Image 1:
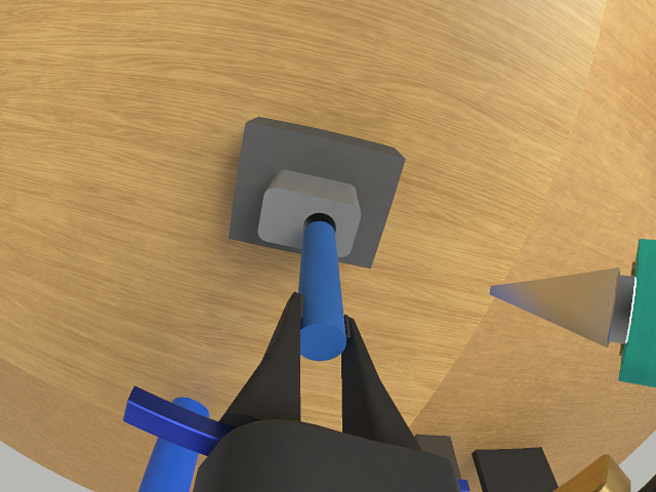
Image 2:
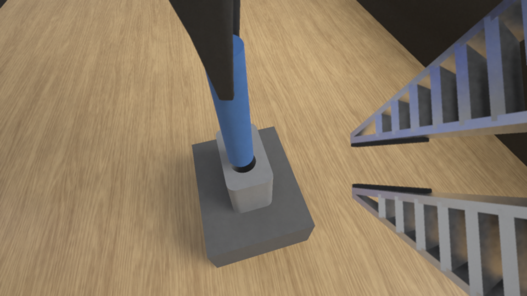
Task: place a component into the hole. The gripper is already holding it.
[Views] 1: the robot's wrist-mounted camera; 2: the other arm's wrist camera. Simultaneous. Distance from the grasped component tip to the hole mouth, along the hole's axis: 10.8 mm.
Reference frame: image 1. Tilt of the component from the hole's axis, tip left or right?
Left

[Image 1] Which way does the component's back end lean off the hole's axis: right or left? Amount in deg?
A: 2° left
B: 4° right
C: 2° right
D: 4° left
C

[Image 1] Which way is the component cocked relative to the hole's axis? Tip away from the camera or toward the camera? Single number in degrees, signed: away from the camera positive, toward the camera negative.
-1

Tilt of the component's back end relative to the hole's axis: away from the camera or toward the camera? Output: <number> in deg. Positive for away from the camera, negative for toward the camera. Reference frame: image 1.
1
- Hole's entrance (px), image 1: (319, 228)
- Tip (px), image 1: (319, 236)
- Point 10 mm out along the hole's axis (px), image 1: (319, 234)
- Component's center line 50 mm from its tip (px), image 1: (319, 273)
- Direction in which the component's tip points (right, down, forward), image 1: [-0.03, -0.46, 0.89]
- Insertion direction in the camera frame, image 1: [0.01, -0.44, 0.90]
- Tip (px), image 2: (240, 155)
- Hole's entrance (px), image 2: (242, 161)
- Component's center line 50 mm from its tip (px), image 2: (234, 119)
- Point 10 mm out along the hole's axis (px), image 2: (242, 155)
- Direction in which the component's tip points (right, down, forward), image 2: [0.01, 0.55, 0.84]
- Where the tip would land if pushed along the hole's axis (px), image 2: (241, 162)
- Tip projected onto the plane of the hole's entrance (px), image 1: (319, 230)
